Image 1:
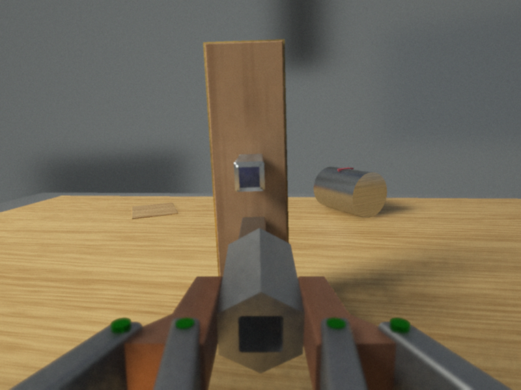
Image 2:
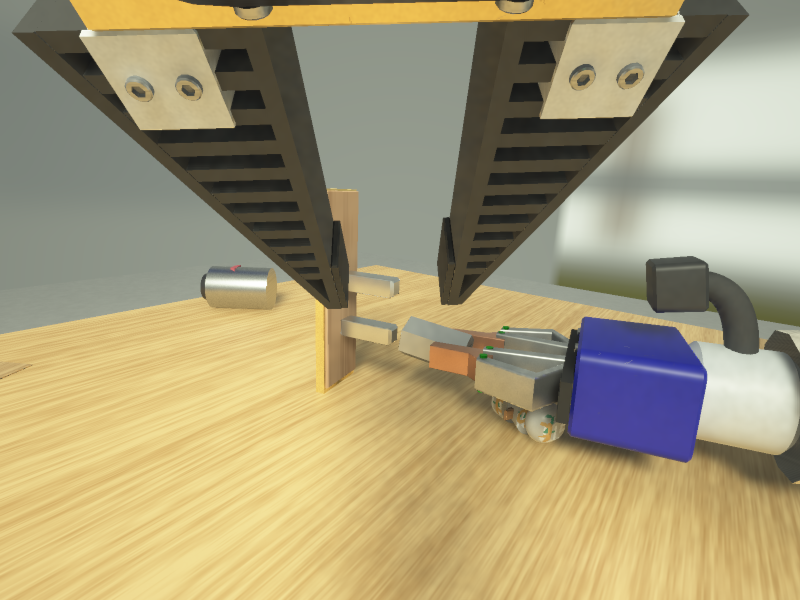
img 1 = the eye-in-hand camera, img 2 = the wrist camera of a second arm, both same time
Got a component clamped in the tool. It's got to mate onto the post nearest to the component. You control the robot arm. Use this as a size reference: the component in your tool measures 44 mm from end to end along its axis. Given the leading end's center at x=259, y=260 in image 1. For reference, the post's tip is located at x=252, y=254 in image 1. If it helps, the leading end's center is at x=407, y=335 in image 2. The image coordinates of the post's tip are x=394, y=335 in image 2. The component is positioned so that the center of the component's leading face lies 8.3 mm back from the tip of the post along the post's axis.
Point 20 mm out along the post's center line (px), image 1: x=251, y=274
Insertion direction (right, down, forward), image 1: [0.00, -0.20, 0.98]
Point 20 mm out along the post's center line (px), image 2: x=420, y=340
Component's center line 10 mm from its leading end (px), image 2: x=420, y=339
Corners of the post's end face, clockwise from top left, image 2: x=391, y=330, x=398, y=326, x=397, y=340, x=390, y=344
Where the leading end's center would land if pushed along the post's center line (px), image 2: x=396, y=333
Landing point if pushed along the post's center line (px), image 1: x=259, y=252
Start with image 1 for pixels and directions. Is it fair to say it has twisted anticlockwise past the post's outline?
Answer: No
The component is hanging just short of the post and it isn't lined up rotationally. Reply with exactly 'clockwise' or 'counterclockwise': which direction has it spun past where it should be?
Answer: clockwise
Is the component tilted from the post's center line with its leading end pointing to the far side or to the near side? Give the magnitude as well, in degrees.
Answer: 7° to the near side
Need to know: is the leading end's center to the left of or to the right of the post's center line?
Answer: Right
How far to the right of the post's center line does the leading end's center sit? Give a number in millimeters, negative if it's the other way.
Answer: 3.0
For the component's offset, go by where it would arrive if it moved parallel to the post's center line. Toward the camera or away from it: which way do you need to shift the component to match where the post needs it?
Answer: Away
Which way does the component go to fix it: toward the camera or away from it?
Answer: Away from the camera, 1.0 mm.
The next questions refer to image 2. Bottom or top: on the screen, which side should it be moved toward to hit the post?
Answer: bottom
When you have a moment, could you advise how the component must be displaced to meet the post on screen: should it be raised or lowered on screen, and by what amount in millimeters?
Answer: Lowered, 1.9 mm
